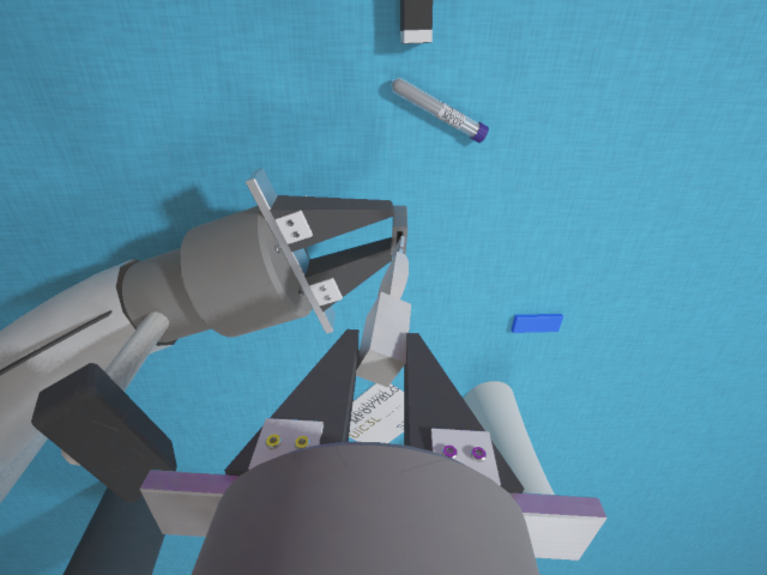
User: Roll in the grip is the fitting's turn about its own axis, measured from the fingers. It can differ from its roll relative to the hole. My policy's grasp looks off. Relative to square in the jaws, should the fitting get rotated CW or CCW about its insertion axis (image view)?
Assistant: CCW
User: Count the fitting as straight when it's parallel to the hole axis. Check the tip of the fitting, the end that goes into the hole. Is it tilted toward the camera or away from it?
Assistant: Toward the camera
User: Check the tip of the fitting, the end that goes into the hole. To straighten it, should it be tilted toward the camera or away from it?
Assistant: Away from it
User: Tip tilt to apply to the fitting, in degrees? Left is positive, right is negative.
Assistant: +4°
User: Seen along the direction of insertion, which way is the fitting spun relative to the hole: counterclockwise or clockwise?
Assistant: It's spun clockwise.
